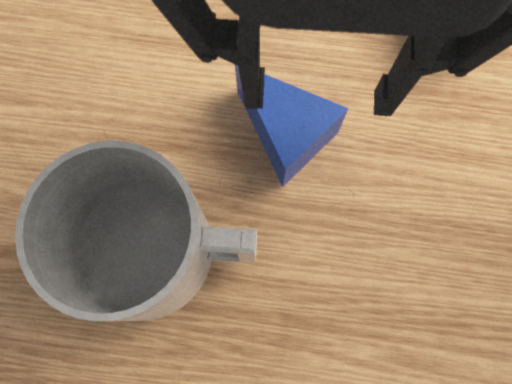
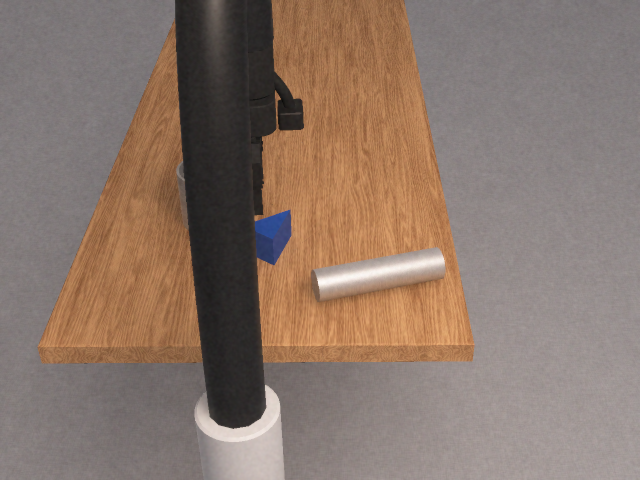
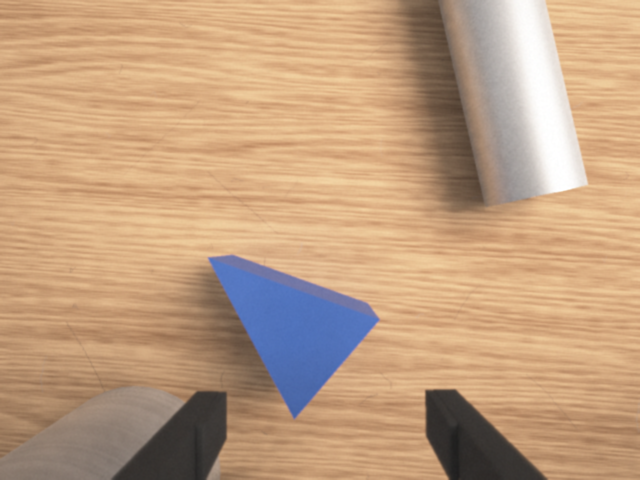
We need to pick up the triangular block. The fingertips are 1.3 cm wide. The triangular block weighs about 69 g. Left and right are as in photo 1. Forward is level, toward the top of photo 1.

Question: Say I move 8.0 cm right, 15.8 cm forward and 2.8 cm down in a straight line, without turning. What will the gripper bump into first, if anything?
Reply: Nothing
